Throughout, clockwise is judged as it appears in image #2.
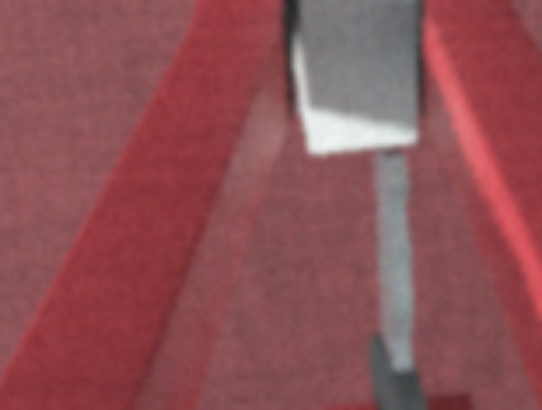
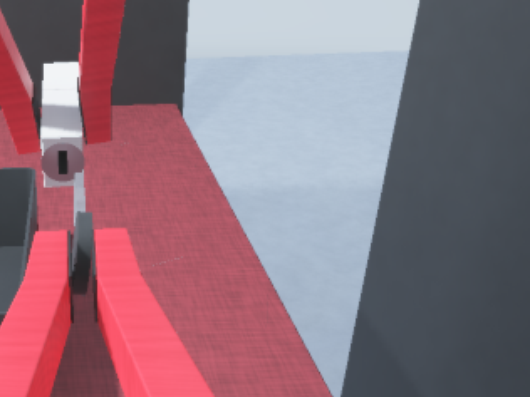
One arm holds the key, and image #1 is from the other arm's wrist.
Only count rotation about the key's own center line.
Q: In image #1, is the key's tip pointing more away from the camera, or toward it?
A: Toward
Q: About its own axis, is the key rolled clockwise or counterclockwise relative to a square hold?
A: Clockwise
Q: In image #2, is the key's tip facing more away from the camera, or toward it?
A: Away
